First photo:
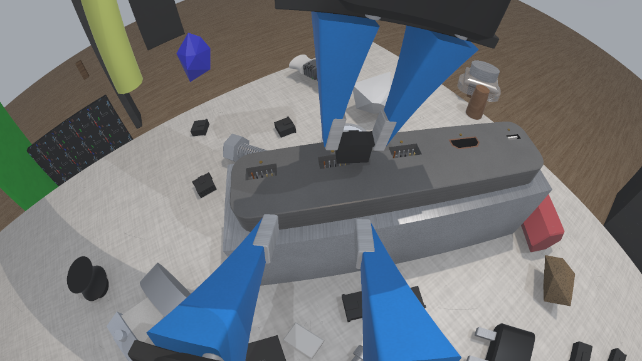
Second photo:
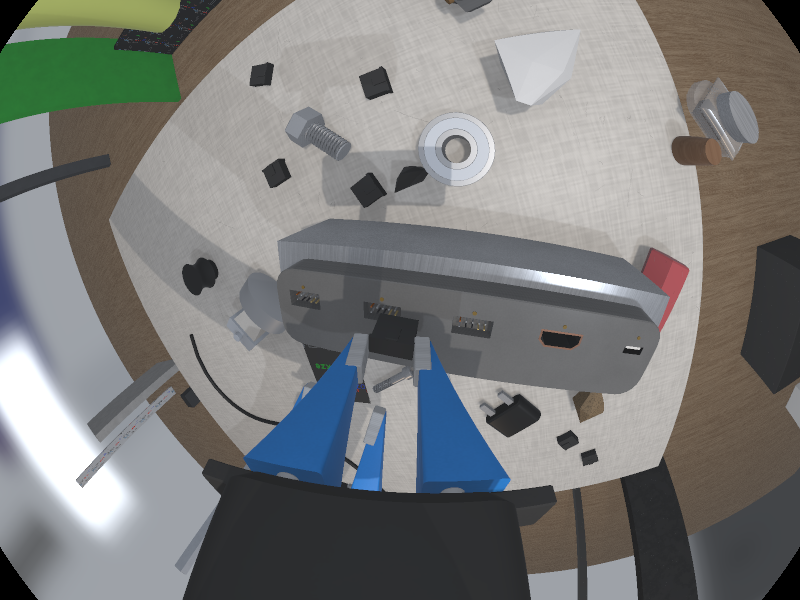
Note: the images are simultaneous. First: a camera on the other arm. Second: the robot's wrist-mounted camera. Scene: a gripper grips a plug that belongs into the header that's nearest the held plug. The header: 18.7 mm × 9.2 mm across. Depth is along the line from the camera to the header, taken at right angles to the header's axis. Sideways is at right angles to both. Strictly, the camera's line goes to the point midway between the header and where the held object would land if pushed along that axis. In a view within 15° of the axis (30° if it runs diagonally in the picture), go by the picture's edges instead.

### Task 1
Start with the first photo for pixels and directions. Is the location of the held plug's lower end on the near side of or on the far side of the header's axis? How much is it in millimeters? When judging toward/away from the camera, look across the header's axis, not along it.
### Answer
0 mm
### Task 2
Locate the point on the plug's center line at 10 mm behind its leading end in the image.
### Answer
(353, 146)
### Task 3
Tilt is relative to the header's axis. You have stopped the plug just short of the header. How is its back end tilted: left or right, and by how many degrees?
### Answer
Right, 5°
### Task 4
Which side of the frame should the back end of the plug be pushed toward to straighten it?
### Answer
Left
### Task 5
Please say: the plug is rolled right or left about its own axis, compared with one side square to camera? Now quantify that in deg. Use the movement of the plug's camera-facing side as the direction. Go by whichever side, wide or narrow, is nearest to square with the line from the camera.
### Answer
16° right
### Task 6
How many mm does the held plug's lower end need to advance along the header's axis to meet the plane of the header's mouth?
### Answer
3 mm
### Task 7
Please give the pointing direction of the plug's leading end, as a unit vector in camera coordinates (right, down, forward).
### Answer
[-0.03, 0.49, 0.87]
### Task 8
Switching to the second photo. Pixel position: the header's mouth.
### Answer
(381, 312)
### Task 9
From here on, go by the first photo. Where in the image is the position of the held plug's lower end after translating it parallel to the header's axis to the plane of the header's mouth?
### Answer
(351, 160)
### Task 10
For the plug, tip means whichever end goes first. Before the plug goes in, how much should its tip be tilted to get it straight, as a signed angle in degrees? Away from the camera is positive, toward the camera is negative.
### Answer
-7°
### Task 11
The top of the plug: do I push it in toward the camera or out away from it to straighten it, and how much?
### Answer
Out away from the camera, 7 degrees
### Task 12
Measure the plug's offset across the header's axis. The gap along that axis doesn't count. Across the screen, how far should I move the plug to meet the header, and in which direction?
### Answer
10 mm to the left
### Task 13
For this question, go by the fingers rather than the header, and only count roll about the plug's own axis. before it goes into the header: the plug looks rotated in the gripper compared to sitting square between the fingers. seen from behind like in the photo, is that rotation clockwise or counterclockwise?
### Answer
clockwise
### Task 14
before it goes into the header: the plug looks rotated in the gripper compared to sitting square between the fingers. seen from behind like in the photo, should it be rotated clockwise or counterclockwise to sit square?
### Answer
counterclockwise
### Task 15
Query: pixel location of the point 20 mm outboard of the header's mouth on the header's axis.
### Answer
(333, 135)
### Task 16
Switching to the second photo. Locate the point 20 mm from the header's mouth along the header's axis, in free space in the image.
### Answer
(367, 334)
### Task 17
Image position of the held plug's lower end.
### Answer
(398, 323)
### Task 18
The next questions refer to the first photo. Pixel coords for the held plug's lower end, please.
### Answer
(351, 157)
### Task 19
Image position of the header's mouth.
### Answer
(334, 160)
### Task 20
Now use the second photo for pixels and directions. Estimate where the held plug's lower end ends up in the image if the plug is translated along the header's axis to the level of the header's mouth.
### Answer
(400, 319)
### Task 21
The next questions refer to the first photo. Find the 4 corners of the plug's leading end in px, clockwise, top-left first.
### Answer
(335, 151), (365, 150), (368, 162), (336, 164)
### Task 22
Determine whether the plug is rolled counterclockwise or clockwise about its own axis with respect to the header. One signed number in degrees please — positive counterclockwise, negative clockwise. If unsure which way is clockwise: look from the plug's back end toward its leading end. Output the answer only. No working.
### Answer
-4
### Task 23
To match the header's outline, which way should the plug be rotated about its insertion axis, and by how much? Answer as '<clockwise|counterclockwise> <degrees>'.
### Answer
counterclockwise 4
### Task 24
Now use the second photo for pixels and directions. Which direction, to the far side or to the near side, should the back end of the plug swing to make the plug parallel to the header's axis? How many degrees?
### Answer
6° to the near side
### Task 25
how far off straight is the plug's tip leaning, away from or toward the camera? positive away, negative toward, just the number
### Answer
-6°
